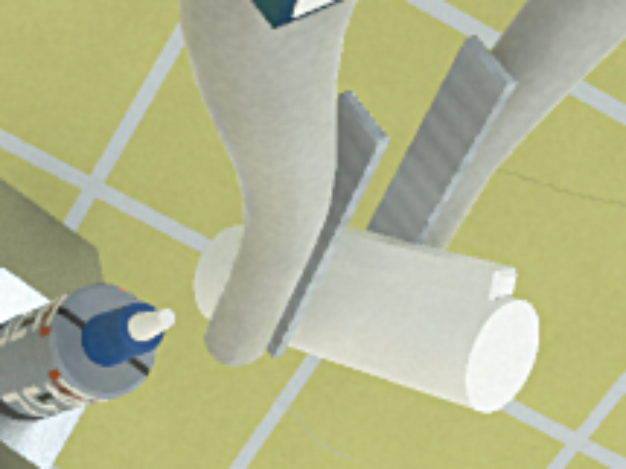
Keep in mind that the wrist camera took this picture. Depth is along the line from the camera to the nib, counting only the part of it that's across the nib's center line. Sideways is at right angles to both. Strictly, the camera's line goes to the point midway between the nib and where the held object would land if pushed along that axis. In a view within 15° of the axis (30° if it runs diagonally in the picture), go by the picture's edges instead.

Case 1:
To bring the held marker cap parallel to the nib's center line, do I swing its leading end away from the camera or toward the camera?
Away
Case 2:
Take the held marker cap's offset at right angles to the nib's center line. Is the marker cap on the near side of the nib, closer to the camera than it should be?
No
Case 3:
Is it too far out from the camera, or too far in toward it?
Too far out from the camera, 1.1 mm.
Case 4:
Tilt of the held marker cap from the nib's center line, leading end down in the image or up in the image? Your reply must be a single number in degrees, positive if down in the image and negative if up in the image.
-28
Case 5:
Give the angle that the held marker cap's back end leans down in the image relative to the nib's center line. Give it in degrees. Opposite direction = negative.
28
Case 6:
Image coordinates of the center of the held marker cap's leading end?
(226, 273)
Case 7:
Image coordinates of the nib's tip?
(167, 318)
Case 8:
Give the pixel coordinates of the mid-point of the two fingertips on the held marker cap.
(313, 312)
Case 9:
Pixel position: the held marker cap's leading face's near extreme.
(192, 290)
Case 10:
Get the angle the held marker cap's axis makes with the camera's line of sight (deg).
49 degrees
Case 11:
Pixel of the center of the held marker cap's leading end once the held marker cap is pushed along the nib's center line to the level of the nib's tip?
(168, 295)
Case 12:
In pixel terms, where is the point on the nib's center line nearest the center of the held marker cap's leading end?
(225, 297)
